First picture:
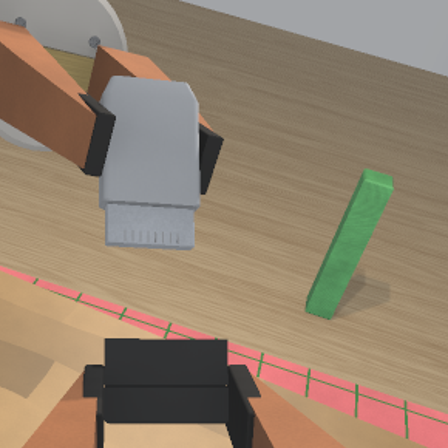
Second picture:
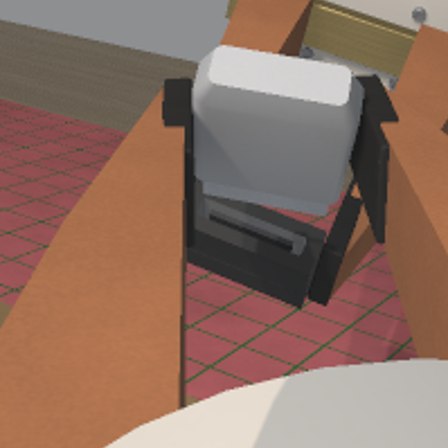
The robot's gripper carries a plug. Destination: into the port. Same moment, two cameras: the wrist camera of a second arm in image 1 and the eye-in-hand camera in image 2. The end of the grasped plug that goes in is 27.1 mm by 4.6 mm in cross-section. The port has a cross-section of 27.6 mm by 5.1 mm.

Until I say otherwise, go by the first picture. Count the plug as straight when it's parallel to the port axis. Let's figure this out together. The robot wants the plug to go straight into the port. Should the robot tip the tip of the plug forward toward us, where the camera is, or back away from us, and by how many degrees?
Back away from us, 2 degrees.
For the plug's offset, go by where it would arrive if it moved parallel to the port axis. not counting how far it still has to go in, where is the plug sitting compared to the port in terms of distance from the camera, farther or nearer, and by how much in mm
farther, 5 mm
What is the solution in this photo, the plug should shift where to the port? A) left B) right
B
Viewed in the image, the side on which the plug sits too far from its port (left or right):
Left
